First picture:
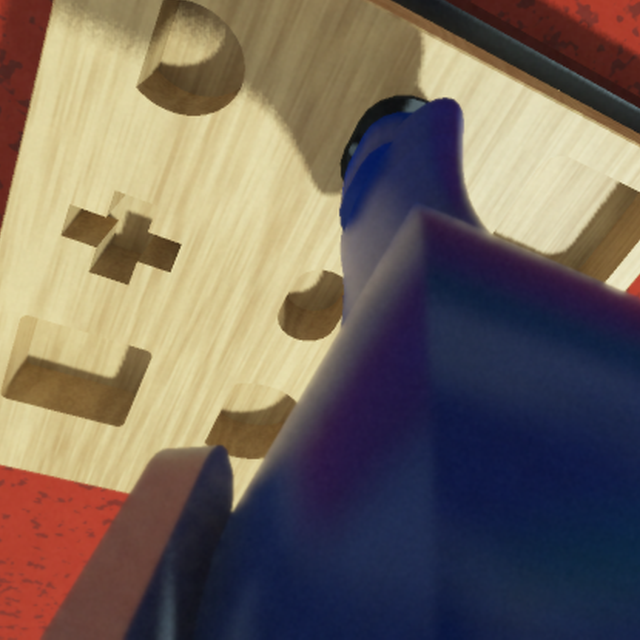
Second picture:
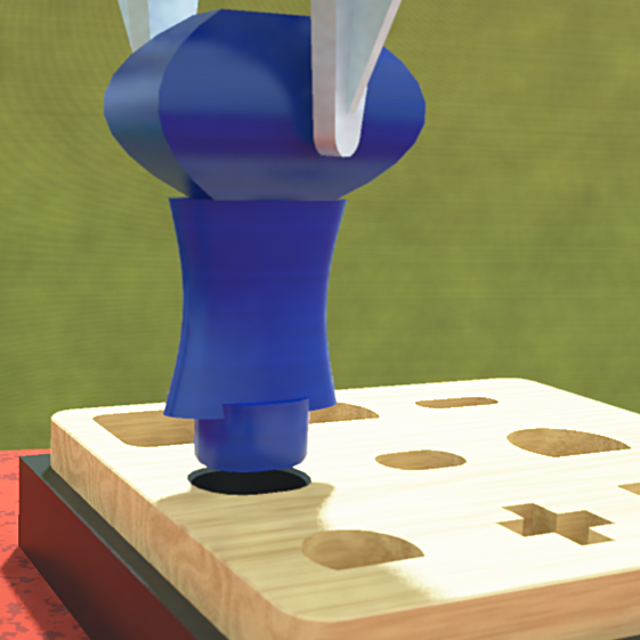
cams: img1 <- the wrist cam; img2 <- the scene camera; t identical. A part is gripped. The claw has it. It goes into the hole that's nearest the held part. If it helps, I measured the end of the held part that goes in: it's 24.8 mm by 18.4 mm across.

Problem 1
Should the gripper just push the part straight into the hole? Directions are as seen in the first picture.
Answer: Yes. It's lined up and straight, so guide it straight in.
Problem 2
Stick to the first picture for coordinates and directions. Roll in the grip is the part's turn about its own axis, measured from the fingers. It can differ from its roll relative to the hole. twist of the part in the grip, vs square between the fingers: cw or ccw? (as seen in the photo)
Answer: cw
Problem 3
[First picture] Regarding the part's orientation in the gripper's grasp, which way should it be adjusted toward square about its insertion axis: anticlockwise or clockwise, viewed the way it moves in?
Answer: Anticlockwise
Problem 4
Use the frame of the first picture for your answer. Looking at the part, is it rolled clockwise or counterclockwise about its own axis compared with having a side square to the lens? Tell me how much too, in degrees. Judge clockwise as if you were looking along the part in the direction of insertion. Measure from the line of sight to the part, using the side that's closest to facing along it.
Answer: 29 degrees clockwise
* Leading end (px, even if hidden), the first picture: (398,166)
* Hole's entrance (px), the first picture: (397,156)
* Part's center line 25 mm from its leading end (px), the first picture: (400,236)
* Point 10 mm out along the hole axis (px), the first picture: (398,179)
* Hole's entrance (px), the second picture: (249,478)
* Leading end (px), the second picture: (250,458)
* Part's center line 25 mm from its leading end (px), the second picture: (255,342)
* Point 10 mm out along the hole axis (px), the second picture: (251,432)
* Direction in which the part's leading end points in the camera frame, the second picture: [-0.03, 0.99, 0.16]
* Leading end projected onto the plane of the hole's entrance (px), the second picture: (249,477)
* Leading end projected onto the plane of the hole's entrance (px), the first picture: (397,157)
